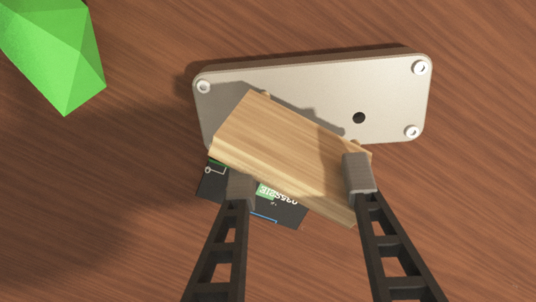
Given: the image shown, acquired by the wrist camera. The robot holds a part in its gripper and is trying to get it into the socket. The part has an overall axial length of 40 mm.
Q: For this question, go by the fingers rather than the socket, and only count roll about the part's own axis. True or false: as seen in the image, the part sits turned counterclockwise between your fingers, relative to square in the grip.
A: False
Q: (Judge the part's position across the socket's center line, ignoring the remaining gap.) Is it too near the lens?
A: Yes
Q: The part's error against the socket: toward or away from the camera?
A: Toward
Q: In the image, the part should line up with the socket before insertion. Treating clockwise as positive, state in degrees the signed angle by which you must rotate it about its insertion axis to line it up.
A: -29°
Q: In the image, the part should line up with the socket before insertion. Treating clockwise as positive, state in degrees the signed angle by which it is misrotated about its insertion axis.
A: +29°
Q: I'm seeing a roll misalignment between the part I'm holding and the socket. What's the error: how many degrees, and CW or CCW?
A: 29° CW
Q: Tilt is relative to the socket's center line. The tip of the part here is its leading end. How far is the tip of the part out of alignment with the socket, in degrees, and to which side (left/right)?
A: 19 degrees, right
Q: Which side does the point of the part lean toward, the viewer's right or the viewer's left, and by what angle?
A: The viewer's right, 19°
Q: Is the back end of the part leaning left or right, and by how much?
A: Left, 19°
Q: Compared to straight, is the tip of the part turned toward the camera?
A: Yes
